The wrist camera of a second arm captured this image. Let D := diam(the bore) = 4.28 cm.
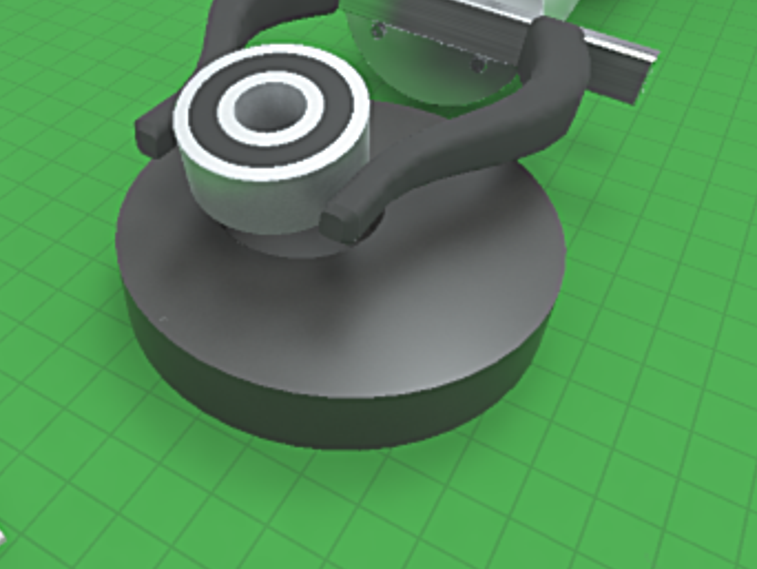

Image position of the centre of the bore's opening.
(299, 197)

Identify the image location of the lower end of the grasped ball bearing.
(278, 163)

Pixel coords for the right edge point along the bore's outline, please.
(384, 198)

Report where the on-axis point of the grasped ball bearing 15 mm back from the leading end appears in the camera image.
(271, 114)

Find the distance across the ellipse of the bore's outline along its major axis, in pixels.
170 px

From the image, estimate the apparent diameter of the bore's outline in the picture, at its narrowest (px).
108 px

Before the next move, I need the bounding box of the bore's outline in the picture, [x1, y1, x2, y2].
[214, 147, 384, 256]

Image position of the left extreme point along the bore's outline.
(214, 197)

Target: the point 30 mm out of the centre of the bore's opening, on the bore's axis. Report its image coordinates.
(301, 93)

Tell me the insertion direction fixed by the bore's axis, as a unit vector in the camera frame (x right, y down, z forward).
[0.00, 0.71, 0.71]

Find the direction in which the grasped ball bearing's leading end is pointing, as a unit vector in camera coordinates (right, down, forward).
[0.10, 0.58, 0.81]

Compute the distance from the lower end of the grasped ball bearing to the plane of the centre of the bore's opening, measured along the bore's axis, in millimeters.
15.7 mm

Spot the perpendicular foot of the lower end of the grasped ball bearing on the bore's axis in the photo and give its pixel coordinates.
(300, 146)

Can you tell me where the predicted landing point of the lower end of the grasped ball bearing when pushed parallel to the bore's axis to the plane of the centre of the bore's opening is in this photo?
(278, 215)

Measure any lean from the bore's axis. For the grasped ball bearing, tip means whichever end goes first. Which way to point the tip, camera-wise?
Toward the camera.

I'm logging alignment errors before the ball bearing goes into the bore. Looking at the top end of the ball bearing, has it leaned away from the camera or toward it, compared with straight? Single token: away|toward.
toward

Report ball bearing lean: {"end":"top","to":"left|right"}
{"end":"top","to":"left"}

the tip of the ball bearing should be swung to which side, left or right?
left

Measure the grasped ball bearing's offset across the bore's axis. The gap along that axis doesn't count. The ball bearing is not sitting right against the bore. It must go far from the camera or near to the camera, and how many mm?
Far from the camera, by 6.7 mm.

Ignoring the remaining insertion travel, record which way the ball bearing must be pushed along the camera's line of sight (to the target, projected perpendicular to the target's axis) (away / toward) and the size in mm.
Away, 6.7 mm
